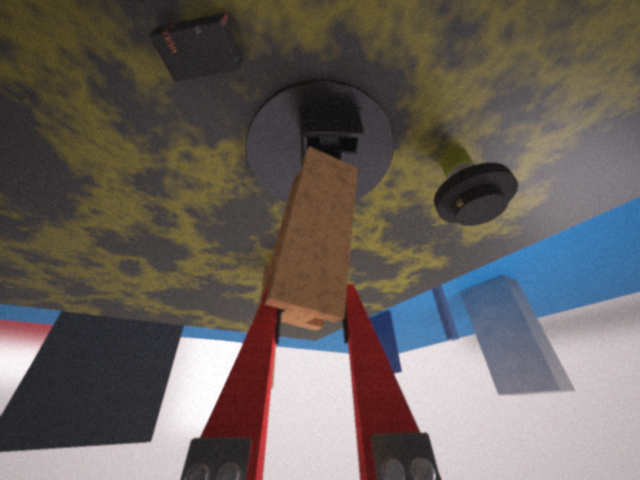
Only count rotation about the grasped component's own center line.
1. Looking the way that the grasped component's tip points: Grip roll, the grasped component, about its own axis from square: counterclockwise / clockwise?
Clockwise
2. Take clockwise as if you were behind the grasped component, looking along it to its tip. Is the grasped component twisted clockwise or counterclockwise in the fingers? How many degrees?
Clockwise, 21°
